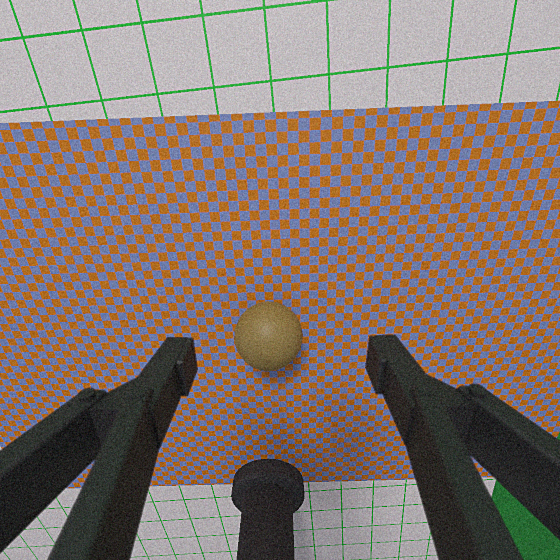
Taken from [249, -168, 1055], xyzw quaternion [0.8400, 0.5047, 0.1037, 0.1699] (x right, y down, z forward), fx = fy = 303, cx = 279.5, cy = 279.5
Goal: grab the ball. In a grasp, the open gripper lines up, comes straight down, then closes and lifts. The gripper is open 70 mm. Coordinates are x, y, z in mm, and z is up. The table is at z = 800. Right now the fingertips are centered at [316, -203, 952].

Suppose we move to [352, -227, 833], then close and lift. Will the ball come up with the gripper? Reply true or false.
false

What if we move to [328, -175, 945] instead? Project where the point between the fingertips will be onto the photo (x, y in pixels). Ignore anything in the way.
[352, 337]

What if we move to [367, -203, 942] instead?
[328, 414]

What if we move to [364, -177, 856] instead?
[341, 307]

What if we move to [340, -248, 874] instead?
[240, 334]
